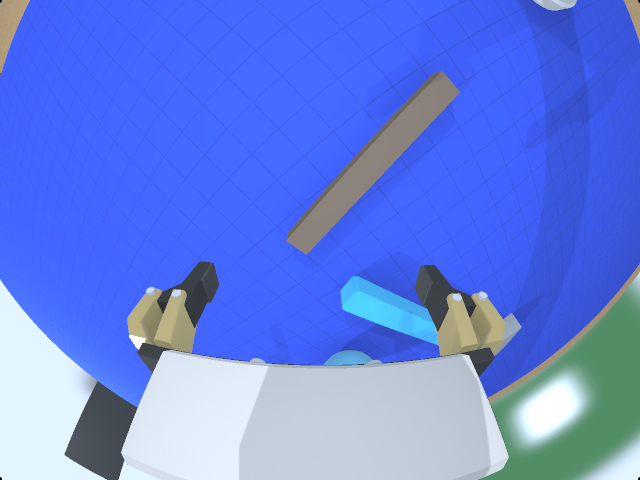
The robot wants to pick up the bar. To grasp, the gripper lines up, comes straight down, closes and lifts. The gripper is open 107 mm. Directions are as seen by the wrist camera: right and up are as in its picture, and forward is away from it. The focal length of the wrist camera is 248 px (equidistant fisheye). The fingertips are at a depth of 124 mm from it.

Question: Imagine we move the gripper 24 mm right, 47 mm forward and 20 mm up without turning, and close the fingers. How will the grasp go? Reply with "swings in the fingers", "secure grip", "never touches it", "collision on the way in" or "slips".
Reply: secure grip

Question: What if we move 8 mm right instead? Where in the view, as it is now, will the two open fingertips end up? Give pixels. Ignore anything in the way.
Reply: (230, 275) and (429, 276)

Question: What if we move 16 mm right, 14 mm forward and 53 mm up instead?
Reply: (253, 179) and (431, 185)
